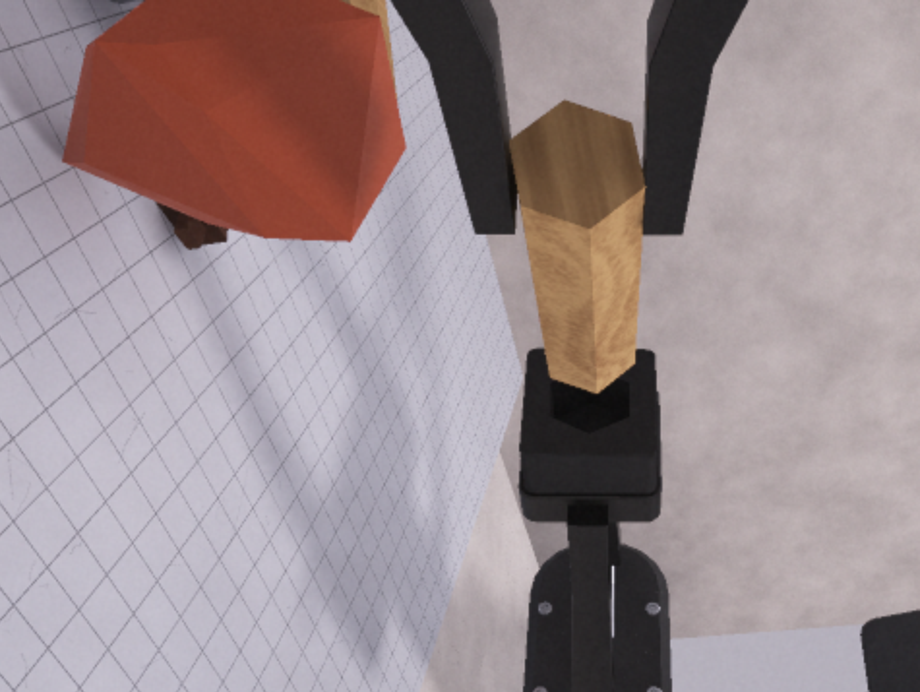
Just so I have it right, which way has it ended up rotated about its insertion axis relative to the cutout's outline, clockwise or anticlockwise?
Anticlockwise
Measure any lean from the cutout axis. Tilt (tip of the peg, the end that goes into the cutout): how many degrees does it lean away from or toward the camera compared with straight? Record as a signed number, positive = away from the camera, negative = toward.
22°
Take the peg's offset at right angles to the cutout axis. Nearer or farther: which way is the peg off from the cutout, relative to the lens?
Nearer
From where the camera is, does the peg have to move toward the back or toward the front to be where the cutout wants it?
back
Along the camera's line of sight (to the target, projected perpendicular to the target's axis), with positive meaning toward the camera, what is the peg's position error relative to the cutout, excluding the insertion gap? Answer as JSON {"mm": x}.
{"mm": 4.1}
